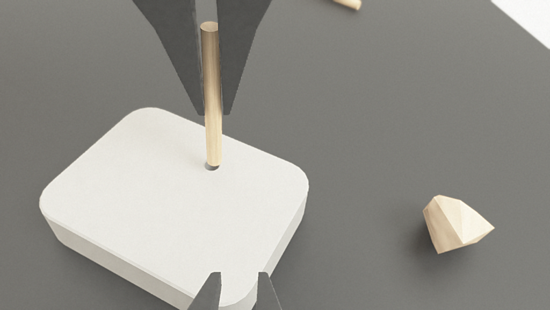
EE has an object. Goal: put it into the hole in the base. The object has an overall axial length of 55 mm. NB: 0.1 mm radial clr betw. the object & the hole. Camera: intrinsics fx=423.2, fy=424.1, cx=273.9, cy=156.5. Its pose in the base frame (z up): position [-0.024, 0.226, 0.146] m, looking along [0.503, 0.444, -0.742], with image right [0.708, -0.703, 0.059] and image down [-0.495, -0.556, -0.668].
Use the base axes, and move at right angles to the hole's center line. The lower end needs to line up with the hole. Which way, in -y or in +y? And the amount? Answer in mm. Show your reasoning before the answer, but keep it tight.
Move right ≈ -1.1 mm, along [0.81, -0.59, 0.00]
Move away from the camera ≈ 4.0 mm, along [0.59, 0.81, 0.00]
y: -1.1 × -0.59 + 4.0 × 0.81 = 3.9 mm
So: +y, 3.9 mm
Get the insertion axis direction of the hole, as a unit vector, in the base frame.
[0.00, 0.00, -1.00]
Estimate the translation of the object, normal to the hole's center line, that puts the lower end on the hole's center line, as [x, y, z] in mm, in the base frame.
[1.4, 3.9, 0.0]
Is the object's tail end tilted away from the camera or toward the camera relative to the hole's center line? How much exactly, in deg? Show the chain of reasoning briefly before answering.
If it were straight, the object would be seen about 42° from end-on
It's seen about 43° from end-on
Its tail end leans 43 - 42 = 1° away from the camera, so its lower end points toward the camera
So: Away, 1 degree
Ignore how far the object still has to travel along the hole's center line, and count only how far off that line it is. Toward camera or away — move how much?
4.0 mm away from the camera.
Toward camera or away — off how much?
4.0 mm toward the camera.
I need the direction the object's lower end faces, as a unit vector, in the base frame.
[-0.04, -0.01, -1.00]
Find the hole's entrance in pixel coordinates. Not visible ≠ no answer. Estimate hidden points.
[211, 164]
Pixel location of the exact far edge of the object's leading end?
[214, 155]
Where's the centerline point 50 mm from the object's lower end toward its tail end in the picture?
[210, 43]
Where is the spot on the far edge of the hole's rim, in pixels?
[211, 158]
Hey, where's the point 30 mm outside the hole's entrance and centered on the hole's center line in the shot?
[207, 106]
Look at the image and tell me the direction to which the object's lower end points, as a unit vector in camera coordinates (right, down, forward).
[-0.08, 0.69, 0.72]
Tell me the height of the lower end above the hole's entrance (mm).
6.7 mm
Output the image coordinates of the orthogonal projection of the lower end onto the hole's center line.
[210, 153]
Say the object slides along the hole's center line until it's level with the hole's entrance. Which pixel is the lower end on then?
[215, 171]
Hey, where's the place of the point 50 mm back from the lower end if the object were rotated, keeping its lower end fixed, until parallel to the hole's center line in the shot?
[206, 46]
